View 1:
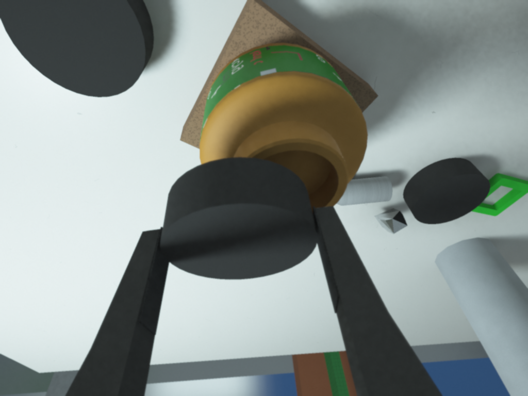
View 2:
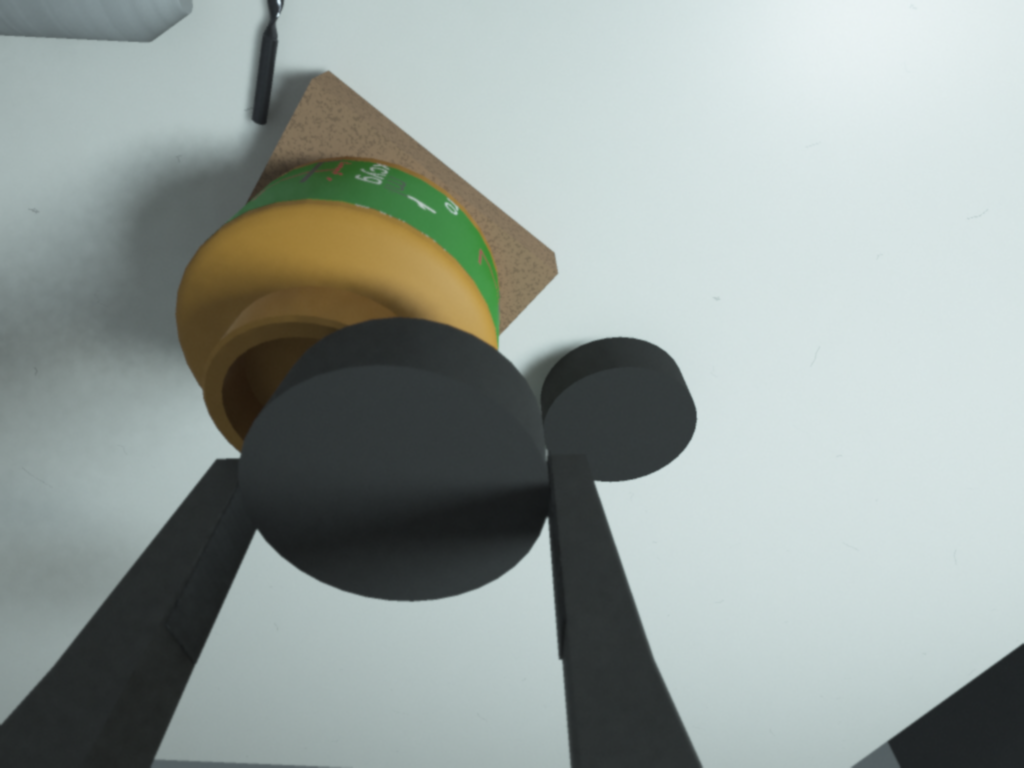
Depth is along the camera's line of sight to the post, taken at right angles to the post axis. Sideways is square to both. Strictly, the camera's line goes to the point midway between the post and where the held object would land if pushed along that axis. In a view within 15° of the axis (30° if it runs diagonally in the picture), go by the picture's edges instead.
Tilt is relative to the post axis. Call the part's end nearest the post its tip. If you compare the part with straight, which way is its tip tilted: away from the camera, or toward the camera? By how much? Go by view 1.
Toward the camera, 7 degrees
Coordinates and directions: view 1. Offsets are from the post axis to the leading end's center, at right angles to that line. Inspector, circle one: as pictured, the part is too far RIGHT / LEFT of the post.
Left
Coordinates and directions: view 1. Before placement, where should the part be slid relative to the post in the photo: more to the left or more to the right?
It should be slid more to the right.
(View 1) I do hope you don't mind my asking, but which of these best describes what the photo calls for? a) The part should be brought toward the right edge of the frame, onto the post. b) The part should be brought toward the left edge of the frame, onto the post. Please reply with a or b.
a
